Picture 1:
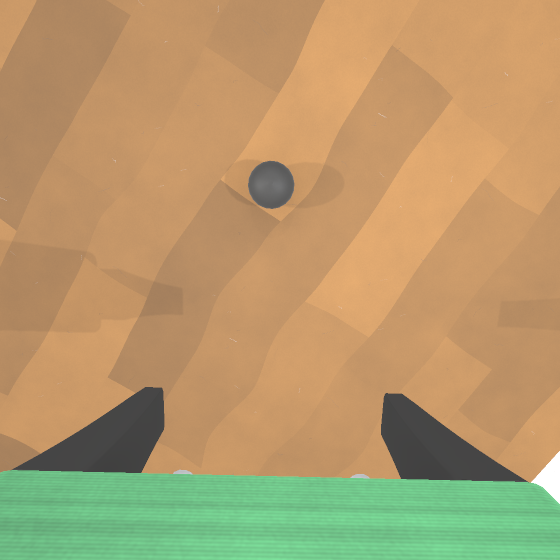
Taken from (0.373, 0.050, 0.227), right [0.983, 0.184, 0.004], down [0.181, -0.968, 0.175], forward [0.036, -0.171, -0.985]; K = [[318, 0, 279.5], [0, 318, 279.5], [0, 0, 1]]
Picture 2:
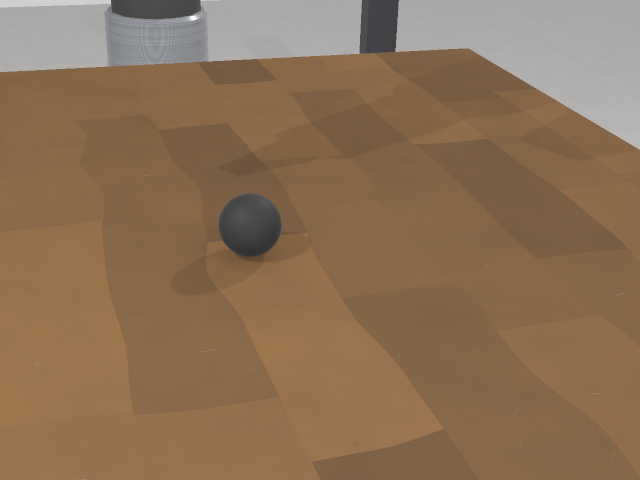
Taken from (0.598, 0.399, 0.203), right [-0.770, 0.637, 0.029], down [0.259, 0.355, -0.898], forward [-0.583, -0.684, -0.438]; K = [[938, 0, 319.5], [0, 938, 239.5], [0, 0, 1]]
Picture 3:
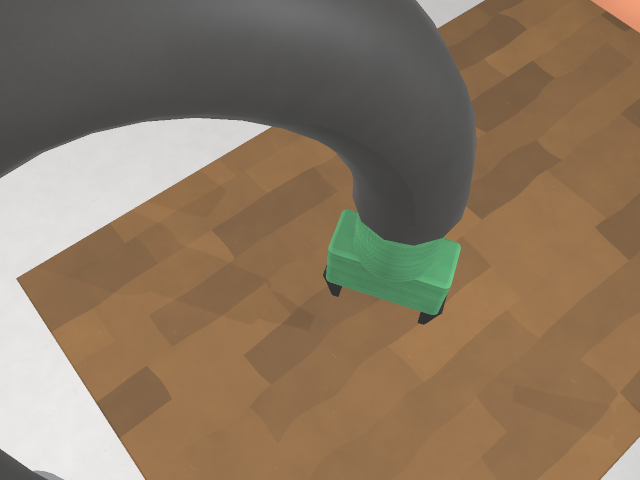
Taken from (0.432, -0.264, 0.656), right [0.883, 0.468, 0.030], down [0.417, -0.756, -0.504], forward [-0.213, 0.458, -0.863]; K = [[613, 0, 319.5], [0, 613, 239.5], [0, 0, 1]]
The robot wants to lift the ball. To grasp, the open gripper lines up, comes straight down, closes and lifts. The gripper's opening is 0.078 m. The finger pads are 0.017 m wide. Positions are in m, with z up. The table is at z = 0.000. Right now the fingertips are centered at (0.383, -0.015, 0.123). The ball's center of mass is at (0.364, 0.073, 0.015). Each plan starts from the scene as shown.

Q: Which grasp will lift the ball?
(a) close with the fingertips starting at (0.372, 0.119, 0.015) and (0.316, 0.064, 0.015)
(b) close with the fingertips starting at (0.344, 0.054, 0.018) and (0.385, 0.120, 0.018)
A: (b)

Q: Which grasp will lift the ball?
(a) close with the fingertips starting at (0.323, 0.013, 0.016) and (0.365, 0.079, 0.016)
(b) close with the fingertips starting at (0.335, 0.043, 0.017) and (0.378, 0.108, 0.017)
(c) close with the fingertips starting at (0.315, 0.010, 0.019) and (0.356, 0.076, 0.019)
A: (b)

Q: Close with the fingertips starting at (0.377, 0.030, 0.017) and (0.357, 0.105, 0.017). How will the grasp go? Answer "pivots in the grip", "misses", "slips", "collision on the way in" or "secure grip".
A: secure grip

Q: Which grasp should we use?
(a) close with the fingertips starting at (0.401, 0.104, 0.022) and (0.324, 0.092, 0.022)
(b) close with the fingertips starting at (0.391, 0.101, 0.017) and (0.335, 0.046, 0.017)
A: (b)

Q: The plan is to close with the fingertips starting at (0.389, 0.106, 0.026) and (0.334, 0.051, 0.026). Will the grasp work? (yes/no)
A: no

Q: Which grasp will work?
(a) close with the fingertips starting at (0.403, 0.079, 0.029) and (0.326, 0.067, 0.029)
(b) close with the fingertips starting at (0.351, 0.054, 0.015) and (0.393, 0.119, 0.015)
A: (b)
